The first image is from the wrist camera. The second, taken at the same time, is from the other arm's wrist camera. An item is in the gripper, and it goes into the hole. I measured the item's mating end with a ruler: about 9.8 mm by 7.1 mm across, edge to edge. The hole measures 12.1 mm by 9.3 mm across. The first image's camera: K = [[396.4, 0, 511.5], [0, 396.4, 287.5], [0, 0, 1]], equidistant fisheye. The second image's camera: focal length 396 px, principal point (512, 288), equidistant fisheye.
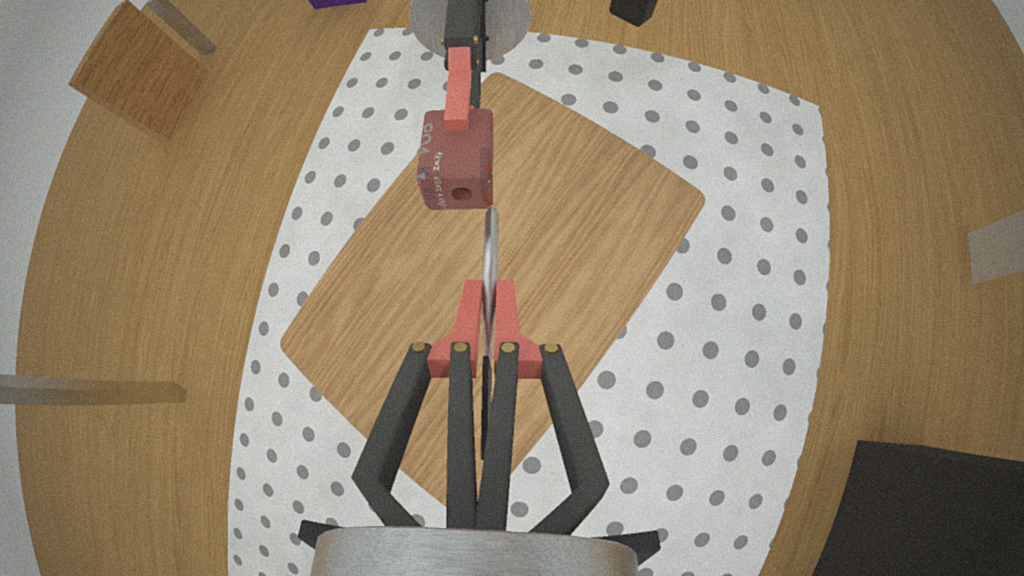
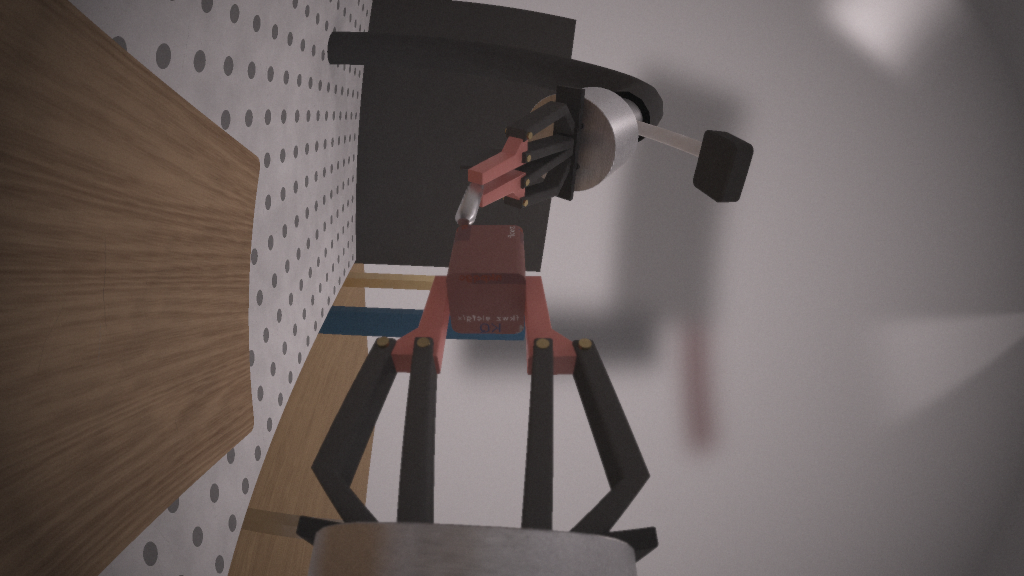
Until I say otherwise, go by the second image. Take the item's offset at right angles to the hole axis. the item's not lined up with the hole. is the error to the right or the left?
to the left
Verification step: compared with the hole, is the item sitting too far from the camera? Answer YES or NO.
NO
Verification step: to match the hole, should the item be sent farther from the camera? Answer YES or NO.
YES
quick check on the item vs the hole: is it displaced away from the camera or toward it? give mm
toward the camera, 11.9 mm
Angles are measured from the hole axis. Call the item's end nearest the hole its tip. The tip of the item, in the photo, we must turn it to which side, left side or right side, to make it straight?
right
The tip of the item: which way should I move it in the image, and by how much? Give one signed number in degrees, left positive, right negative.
-4°
